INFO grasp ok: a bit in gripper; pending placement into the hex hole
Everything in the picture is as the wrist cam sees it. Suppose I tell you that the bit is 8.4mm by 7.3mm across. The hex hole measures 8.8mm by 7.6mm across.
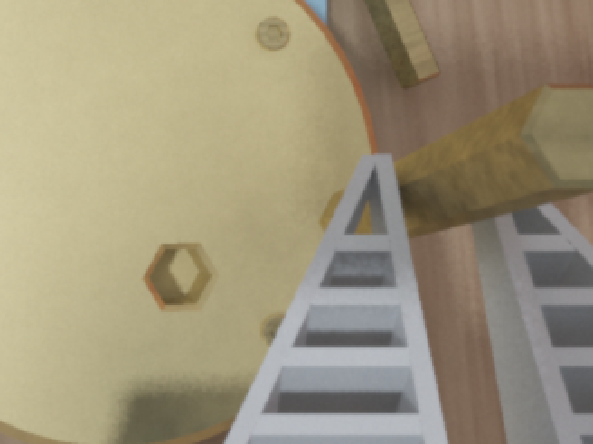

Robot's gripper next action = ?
Swing the bit's rear end 4 degrees to the right and 7 degrees toward the bottom of the picture, pivoting on its leading end. Move the bit 20.2 mm to the left and 7.7 mm toward the bottom of the picture. Then push it straight in.
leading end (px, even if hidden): [348, 222]
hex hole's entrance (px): [181, 277]
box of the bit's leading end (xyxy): [323, 198, 374, 246]
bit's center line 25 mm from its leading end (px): [409, 199]
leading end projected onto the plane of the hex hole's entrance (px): [322, 220]
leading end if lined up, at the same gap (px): [196, 283]
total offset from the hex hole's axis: 21.6 mm
